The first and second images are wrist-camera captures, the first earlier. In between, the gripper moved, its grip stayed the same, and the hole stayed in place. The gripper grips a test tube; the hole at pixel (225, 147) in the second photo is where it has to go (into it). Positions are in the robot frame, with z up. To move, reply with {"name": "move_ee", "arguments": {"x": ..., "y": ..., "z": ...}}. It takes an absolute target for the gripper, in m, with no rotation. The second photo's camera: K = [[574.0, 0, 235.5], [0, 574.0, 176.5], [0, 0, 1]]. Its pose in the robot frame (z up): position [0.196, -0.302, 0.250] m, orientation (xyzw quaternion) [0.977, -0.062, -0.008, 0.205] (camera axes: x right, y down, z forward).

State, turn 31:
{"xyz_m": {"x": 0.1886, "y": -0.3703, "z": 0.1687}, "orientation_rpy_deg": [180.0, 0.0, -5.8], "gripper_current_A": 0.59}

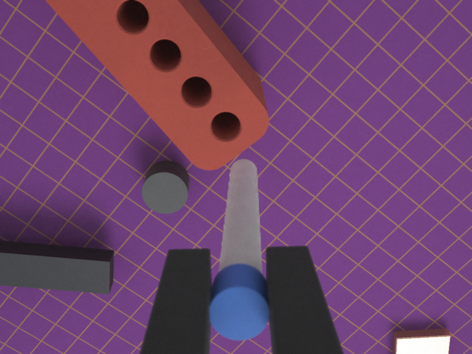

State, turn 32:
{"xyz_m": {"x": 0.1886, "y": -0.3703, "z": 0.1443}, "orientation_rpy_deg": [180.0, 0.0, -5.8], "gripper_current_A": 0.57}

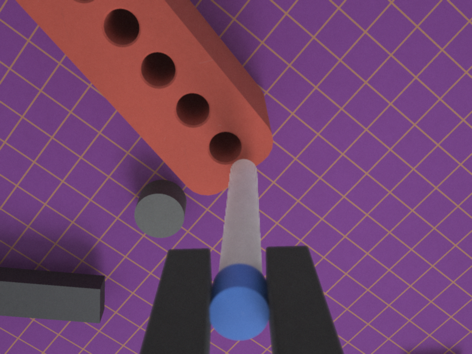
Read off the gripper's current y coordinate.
-0.3703
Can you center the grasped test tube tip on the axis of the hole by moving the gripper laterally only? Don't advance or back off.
{"name": "move_ee", "arguments": {"x": 0.1830, "y": -0.3618, "z": 0.1443}}
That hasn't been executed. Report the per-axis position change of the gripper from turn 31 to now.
{"x": 0.0000, "y": 0.0000, "z": -0.0244}
